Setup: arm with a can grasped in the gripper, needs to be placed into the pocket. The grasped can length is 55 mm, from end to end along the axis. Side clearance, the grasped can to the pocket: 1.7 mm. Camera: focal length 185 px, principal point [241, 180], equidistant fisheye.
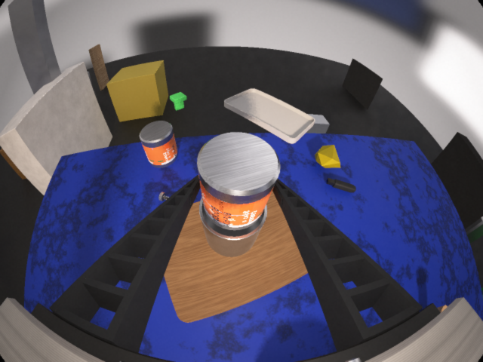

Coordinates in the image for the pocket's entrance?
[233, 206]

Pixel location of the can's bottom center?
[233, 202]

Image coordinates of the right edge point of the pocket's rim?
[264, 209]

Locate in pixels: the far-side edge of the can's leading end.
[235, 180]

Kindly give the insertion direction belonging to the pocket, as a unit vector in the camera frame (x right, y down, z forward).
[-0.08, 0.59, 0.80]

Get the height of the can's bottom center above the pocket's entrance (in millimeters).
4.0

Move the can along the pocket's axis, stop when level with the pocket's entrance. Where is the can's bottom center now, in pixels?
[233, 205]

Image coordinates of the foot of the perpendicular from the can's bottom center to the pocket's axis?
[233, 204]

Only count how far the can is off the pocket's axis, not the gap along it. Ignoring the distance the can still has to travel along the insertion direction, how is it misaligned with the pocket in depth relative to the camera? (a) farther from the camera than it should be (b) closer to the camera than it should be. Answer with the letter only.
a

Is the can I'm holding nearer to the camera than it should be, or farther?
It's farther than it should be.
